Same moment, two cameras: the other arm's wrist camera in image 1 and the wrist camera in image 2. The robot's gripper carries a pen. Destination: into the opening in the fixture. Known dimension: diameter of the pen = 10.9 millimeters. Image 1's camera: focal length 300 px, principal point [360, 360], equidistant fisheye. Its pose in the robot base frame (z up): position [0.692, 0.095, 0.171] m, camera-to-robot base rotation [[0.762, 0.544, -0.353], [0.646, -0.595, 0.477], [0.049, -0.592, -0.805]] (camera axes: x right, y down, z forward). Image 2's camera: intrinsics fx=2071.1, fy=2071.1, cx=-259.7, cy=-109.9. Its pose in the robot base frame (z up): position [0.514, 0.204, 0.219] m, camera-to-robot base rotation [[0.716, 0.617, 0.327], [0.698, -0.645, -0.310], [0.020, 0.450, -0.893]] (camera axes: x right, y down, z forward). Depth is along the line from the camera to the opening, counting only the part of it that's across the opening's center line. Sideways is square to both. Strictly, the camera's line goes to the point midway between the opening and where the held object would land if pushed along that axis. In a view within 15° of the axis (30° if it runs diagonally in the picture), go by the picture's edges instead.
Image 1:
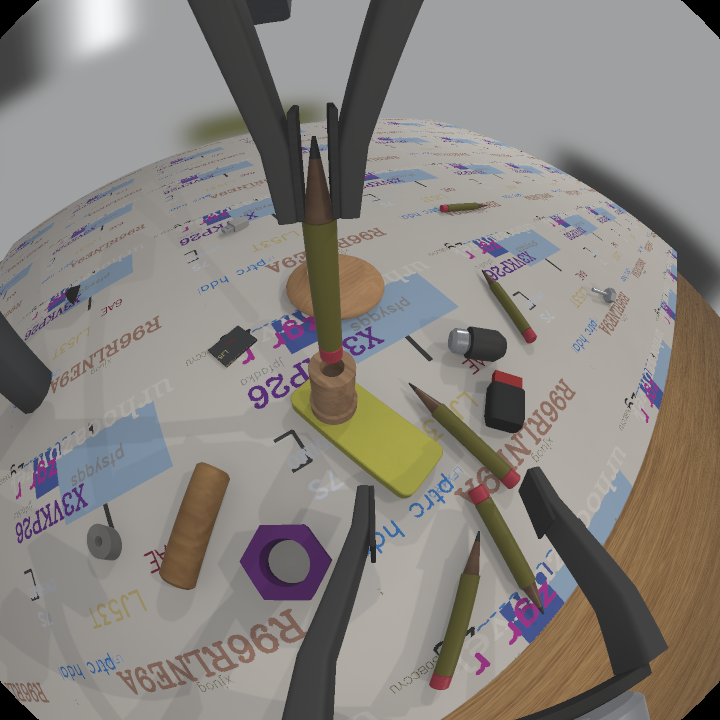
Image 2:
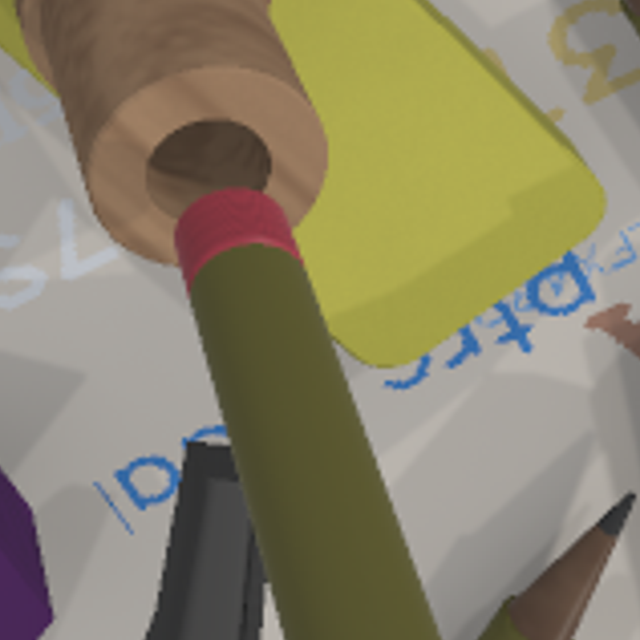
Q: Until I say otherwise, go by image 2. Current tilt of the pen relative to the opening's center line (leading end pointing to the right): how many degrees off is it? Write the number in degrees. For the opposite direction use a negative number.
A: +2
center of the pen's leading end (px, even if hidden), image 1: [331, 355]
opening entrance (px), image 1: [332, 366]
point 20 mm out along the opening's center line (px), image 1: [330, 340]
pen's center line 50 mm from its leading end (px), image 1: [323, 268]
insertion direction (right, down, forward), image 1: [-0.05, 0.59, 0.80]
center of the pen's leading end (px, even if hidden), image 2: [229, 229]
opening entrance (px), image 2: [208, 172]
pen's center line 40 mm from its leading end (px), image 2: [328, 536]
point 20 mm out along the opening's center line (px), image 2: [256, 298]
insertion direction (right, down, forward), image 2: [-0.02, -0.45, 0.89]
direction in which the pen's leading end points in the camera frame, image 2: [0.02, -0.45, 0.89]
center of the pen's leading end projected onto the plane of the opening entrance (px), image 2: [208, 173]
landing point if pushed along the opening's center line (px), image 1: [332, 366]
